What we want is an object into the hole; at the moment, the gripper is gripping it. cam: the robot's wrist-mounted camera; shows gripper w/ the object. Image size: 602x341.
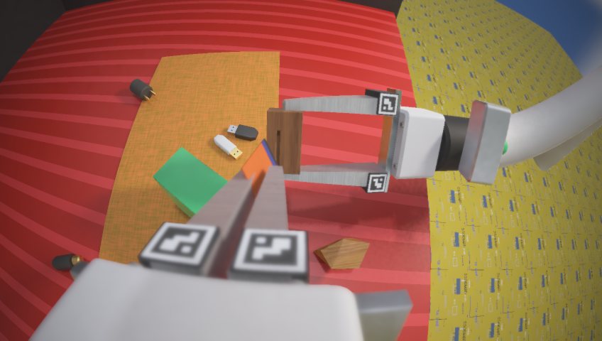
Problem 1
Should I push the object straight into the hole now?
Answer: No. Tilt the object's rear end 3° right, pivoting on its leading end. Twist it 27° clockwise, as seen from its rear end. Move the object 1 mm right and 3 mm to the far side. Then slide it straight in.
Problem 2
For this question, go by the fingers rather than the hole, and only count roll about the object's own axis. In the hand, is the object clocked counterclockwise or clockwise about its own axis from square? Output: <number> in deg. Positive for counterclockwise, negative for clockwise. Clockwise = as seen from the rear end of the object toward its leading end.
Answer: 26
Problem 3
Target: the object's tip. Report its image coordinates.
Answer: (273, 157)
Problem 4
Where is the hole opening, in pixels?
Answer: (277, 149)
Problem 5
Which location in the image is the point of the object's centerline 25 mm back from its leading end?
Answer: (266, 172)
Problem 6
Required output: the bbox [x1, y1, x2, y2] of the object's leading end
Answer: [263, 138, 283, 176]
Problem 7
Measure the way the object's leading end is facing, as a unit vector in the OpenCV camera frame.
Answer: [0.06, -0.36, 0.93]
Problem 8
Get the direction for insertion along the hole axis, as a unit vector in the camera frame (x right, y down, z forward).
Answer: [0.00, -0.36, 0.93]
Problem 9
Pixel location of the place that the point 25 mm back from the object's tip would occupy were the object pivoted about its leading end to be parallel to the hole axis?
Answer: (268, 172)
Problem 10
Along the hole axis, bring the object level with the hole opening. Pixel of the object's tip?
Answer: (277, 145)
